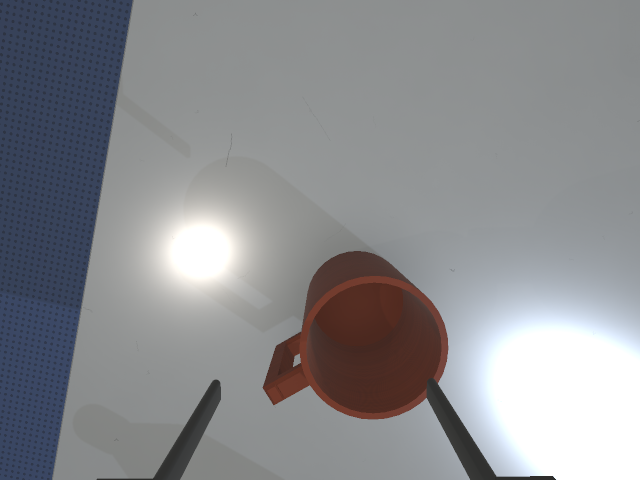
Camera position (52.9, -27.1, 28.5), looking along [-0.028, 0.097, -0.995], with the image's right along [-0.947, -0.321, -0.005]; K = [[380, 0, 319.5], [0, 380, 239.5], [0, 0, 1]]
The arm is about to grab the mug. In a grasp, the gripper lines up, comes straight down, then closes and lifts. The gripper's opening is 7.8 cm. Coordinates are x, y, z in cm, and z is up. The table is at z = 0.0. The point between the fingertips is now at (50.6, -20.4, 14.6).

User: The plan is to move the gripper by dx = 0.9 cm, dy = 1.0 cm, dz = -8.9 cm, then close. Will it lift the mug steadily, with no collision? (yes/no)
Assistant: yes

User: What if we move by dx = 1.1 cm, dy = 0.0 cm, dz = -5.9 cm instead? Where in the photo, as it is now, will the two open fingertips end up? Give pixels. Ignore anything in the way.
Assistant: (230, 328) and (376, 327)

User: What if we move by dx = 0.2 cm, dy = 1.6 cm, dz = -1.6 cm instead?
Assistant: (214, 405) and (397, 403)

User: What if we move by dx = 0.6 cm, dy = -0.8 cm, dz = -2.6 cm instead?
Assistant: (229, 341) and (404, 340)

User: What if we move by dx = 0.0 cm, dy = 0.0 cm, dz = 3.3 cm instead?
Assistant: (191, 446) and (457, 444)
